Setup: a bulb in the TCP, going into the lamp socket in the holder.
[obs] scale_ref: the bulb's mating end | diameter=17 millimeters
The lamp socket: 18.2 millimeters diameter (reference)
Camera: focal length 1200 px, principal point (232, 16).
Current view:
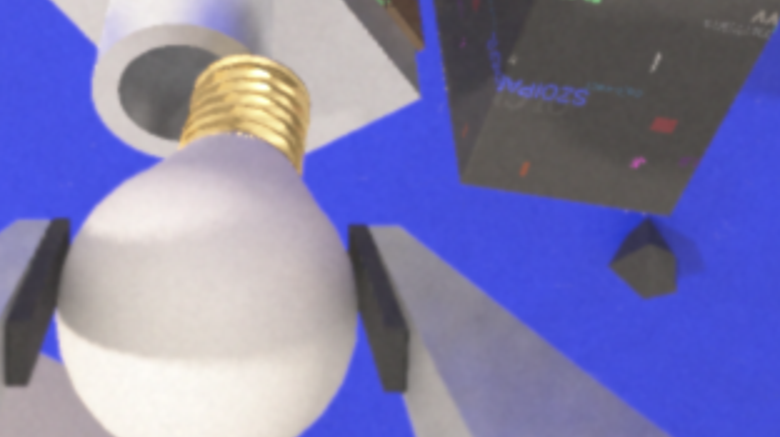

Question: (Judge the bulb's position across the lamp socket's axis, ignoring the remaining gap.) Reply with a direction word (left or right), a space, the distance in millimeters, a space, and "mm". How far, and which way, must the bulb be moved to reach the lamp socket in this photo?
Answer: left 10.1 mm

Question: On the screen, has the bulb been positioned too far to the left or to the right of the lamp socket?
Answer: It has been positioned too far to the right.

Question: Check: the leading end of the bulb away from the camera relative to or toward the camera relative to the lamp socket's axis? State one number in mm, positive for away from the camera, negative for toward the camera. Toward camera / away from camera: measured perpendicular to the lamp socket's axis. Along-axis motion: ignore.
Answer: -1.3

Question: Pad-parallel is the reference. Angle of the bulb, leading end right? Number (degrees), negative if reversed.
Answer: 8.8

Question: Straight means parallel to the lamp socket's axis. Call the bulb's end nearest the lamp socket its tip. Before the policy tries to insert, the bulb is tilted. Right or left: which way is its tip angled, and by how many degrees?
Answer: Right, 6.2 degrees

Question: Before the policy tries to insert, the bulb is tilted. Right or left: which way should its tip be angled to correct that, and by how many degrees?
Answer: Left, 6.2 degrees

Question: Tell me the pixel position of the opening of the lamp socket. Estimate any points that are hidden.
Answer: (181, 94)

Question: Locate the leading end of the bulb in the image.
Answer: (253, 98)

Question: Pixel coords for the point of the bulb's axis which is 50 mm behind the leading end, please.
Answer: (188, 396)

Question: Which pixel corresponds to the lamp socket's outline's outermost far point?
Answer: (178, 141)

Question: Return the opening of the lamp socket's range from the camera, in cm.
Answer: 17.1 cm

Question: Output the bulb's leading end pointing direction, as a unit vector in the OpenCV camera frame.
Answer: [0.15, -0.59, 0.79]

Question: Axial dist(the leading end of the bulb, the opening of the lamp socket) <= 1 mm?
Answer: Yes

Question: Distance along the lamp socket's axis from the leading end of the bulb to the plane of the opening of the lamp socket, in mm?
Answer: 1.0 mm

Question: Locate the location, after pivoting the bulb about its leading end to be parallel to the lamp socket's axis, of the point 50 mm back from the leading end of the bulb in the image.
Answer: (238, 402)

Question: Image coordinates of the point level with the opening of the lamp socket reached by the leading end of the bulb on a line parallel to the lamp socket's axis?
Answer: (253, 93)

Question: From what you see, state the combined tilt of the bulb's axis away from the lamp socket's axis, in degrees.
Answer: 6.2°
